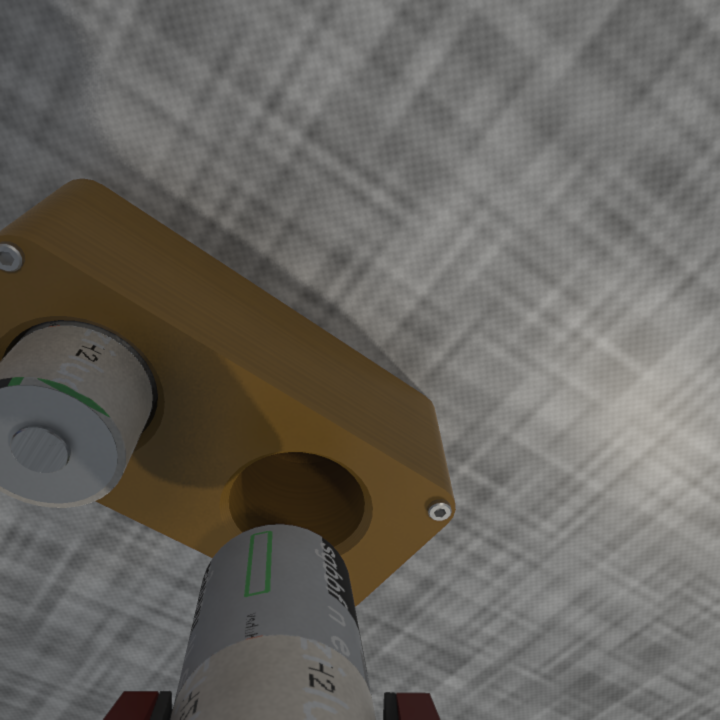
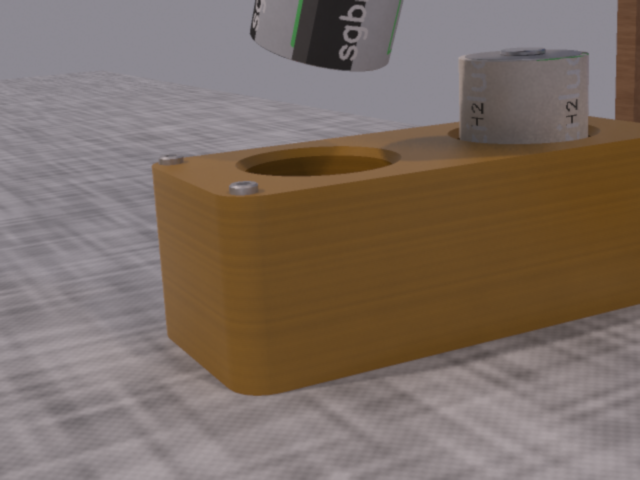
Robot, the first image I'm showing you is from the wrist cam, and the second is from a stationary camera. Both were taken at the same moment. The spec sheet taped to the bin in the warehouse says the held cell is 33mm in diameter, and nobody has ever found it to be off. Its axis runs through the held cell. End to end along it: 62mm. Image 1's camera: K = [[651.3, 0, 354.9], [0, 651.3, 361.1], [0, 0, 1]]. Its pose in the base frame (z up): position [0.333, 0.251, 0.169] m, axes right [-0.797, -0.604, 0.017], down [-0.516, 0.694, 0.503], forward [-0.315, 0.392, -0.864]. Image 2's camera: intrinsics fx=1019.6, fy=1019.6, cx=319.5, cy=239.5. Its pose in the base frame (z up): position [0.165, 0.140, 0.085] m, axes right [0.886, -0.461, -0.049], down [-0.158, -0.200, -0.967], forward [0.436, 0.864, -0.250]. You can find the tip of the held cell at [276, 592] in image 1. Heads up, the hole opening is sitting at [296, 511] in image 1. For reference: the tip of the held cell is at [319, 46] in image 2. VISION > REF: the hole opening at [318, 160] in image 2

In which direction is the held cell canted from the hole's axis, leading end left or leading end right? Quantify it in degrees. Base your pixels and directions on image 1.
Left, 3 degrees
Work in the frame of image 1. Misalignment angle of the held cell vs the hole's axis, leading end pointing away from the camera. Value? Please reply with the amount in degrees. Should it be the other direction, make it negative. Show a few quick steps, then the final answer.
If it were straight, the held cell would be seen about 50° from end-on
It's seen about 31° from end-on
Its back end leans 50 - 31 = 19° toward the camera, so its leading end points away from the camera
=> 19
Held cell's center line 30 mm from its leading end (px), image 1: [274, 685]
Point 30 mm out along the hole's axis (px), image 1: [288, 608]
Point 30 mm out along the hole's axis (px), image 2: [311, 30]
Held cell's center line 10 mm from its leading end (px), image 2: [328, 4]
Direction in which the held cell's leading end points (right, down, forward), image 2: [-0.20, 0.87, 0.45]
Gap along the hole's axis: 26.2 mm
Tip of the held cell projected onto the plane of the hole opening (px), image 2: [324, 158]
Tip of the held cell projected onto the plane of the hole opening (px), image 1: [285, 510]
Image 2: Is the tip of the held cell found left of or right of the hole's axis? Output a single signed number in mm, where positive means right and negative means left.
1.6
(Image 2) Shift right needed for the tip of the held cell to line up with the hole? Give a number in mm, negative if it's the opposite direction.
-1.6
